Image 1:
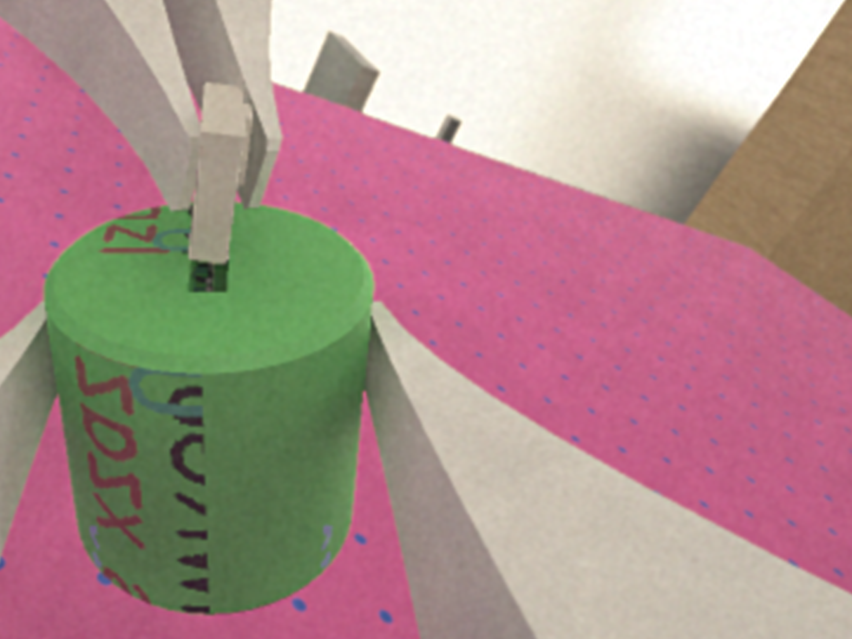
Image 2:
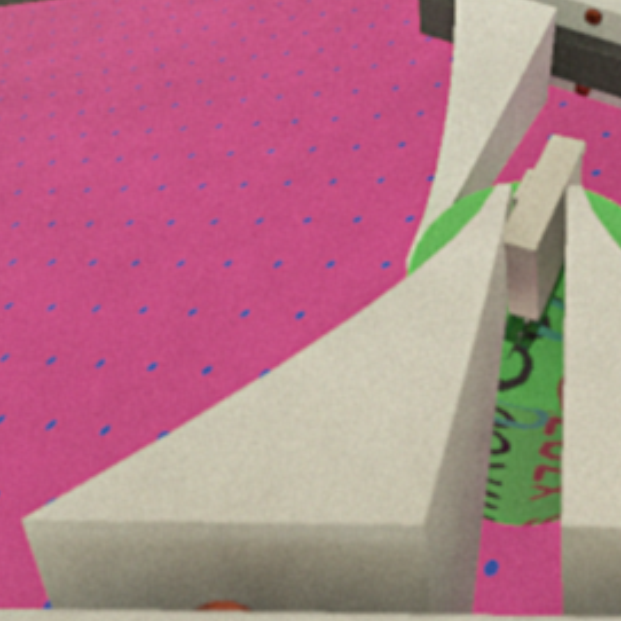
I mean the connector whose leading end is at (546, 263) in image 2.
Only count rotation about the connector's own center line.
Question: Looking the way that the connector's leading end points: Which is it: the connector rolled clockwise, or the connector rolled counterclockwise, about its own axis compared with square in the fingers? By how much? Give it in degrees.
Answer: clockwise, 17.9°
